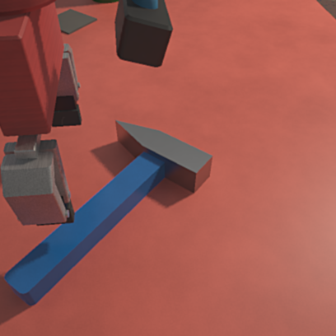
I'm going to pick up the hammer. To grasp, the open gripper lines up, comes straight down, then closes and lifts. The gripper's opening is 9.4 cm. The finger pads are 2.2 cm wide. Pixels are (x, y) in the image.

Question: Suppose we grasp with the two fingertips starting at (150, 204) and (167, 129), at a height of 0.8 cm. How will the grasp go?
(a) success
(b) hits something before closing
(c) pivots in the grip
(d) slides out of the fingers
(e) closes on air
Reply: a
